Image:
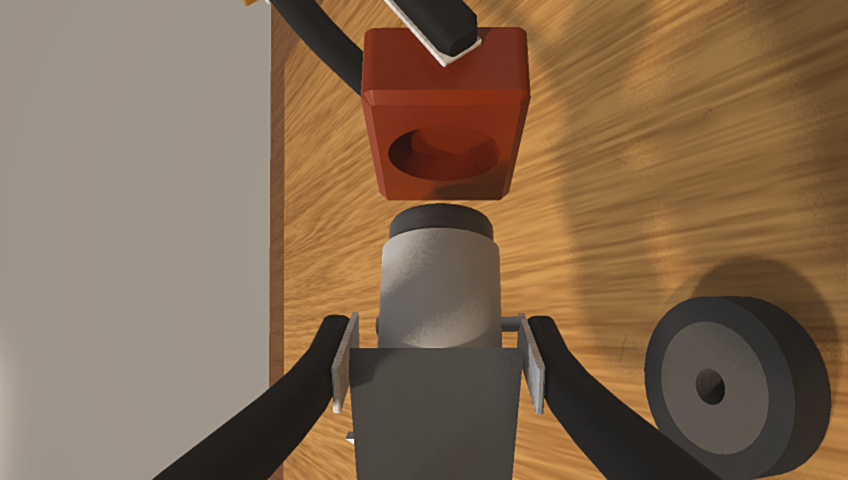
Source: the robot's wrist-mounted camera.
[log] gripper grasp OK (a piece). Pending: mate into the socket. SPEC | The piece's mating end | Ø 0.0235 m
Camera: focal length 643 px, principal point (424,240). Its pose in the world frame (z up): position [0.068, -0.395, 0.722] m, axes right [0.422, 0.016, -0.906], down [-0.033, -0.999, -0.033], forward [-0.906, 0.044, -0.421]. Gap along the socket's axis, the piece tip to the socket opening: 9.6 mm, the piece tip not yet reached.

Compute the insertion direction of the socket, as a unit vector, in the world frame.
[-0.30, 0.94, -0.13]
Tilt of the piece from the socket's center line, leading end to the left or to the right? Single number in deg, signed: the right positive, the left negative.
1
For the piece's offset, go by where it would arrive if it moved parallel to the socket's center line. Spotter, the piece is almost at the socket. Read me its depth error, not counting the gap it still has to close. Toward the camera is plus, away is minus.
-15.4 mm
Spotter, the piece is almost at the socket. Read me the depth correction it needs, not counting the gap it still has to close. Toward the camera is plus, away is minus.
+15.4 mm
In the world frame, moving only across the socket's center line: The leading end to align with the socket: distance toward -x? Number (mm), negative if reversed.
-13.3
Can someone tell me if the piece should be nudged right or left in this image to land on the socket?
It should be nudged right.
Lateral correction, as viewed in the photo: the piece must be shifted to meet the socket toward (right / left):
Right
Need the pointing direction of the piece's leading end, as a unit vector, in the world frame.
[-0.33, 0.93, -0.16]
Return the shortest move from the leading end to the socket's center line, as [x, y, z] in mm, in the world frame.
[13.3, 5.1, 6.0]
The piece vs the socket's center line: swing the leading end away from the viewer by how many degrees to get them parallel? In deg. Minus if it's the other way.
-2
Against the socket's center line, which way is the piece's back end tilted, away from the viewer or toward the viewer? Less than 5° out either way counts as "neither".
neither
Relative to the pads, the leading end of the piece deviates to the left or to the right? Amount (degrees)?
right, 1°
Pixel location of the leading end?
(441,225)
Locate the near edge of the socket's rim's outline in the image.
(444,125)
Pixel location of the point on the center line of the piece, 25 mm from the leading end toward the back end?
(439,332)
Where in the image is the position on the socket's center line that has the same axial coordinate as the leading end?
(444,196)
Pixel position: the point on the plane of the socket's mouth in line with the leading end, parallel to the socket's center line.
(441,187)
